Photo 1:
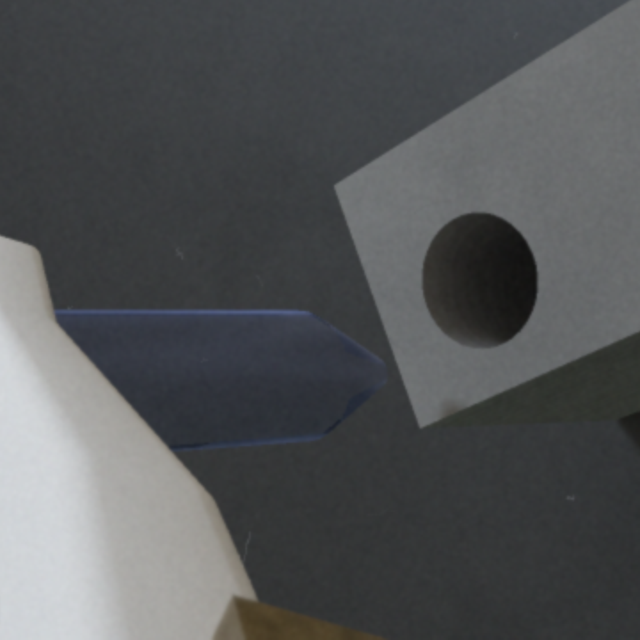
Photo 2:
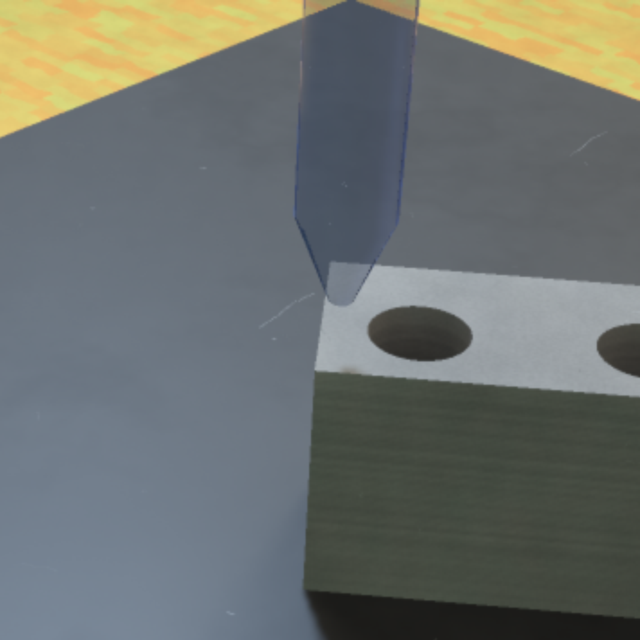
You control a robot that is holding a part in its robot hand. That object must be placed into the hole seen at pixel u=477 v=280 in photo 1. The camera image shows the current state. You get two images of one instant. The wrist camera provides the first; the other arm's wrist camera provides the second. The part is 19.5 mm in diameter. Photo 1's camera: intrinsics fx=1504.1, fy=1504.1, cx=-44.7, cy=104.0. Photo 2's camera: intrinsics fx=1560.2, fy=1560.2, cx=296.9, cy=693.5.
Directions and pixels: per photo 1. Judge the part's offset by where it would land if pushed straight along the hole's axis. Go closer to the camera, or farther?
Closer.
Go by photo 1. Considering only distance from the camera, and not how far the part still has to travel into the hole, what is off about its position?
It is too far from the camera
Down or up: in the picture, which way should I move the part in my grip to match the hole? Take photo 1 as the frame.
up
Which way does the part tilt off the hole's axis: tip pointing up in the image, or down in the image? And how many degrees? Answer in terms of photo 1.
Up, 1 degree
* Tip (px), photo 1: [375, 372]
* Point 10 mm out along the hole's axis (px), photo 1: [437, 278]
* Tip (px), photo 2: [340, 299]
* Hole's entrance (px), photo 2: [419, 332]
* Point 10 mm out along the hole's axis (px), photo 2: [424, 288]
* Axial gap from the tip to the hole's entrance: 11.2 mm
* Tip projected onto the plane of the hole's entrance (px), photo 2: [337, 350]
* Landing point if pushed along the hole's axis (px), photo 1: [421, 372]
